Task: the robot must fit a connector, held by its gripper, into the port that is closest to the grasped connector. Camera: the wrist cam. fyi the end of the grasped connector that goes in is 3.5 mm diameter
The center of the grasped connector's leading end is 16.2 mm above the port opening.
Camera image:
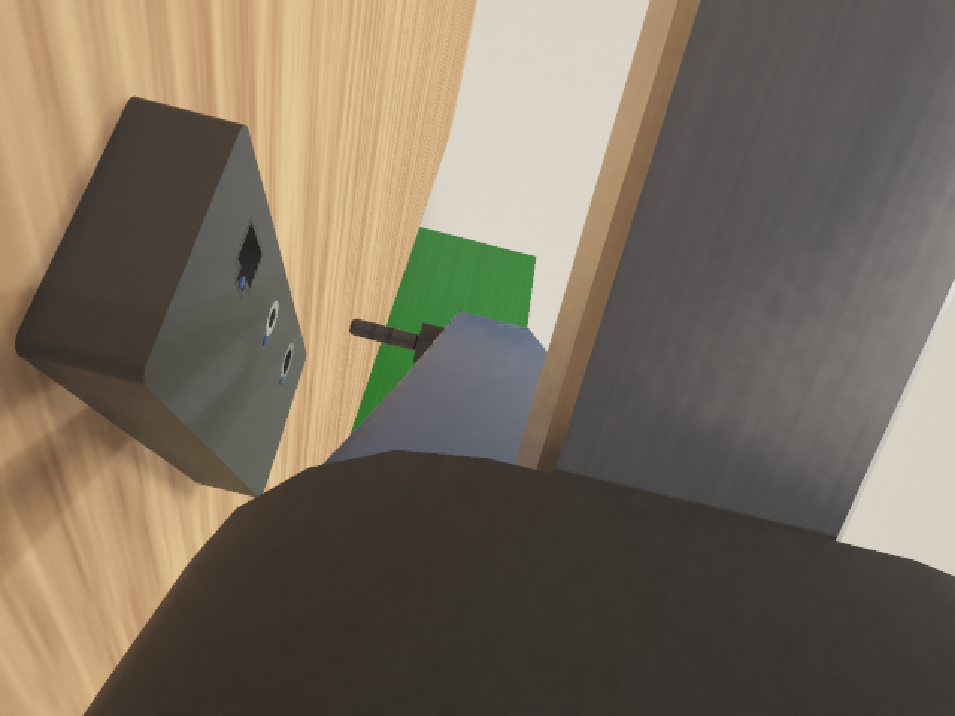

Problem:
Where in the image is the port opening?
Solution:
[271, 318]
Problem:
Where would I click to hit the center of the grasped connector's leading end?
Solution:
[351, 325]
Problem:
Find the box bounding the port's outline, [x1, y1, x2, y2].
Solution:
[268, 308, 275, 328]
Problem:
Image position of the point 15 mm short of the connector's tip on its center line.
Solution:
[422, 343]
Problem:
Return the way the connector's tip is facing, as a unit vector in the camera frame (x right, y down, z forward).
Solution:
[-0.97, -0.25, -0.03]
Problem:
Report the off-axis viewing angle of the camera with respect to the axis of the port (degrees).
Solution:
77°
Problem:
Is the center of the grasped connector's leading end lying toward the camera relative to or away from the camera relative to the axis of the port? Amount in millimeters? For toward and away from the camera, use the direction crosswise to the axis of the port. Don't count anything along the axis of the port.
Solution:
toward, 2 mm
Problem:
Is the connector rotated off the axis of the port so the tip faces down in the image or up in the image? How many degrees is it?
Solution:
0°
